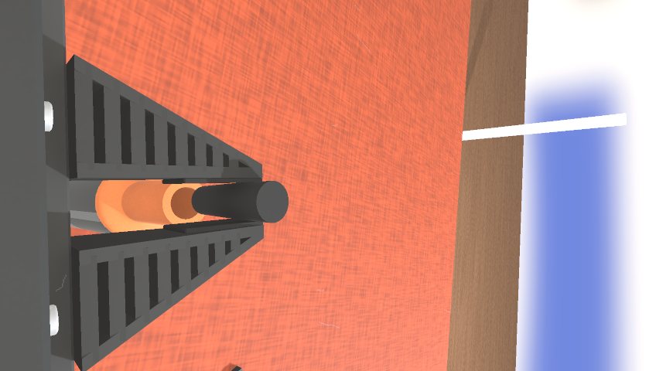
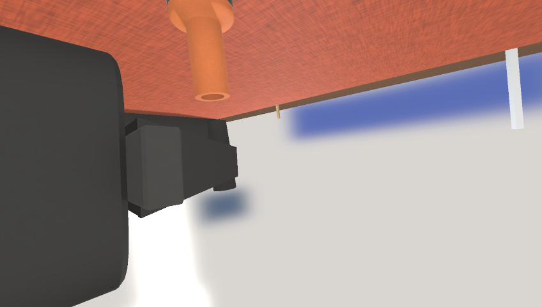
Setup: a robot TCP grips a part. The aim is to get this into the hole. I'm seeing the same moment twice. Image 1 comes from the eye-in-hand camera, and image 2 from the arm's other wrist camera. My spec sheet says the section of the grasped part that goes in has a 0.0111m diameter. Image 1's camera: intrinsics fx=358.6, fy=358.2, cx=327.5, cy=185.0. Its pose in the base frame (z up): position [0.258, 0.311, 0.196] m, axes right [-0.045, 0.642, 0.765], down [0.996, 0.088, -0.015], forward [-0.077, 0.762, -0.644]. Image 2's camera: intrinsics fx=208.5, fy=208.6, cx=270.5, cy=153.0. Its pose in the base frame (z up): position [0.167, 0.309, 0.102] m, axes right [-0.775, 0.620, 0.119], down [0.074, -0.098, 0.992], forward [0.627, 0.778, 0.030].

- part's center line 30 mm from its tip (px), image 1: (261, 201)
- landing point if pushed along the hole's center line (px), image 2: (213, 96)
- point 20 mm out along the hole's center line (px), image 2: (217, 135)
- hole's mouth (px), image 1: (186, 203)
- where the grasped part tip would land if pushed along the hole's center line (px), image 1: (185, 199)
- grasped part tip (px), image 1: (204, 200)
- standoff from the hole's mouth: 0.0130 m
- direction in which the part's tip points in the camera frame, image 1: [-0.77, 0.01, 0.64]
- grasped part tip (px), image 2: (216, 121)
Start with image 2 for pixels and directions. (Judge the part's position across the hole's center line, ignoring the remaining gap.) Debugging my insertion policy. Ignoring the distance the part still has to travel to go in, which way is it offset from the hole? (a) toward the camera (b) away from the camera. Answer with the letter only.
a
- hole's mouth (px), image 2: (212, 97)
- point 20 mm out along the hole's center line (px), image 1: (217, 204)
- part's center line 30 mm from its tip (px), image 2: (223, 179)
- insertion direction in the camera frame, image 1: [-0.77, 0.01, 0.64]
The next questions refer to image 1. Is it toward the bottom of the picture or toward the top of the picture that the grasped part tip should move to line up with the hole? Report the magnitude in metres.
down, 0.0012 m
